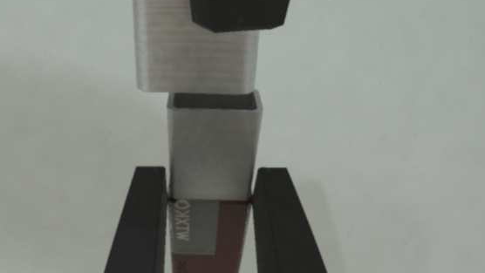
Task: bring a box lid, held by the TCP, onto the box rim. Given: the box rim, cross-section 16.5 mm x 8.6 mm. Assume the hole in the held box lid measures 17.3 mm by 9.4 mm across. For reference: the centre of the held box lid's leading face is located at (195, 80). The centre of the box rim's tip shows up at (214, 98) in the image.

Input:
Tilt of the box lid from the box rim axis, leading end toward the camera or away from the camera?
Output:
Toward
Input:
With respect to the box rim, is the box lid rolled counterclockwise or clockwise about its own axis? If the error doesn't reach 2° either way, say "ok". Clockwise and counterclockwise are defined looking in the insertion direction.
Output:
ok
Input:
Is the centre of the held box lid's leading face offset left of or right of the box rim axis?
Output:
Left
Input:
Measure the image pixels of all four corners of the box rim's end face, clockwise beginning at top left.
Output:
(170, 85), (258, 88), (264, 112), (166, 109)
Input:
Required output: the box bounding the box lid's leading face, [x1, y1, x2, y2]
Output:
[137, 69, 254, 95]
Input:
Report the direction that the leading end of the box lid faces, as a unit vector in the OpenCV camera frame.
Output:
[-0.01, 0.81, 0.58]
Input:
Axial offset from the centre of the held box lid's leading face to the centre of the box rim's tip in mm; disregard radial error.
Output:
3 mm
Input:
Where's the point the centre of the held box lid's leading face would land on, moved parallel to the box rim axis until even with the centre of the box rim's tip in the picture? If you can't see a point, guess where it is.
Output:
(195, 97)
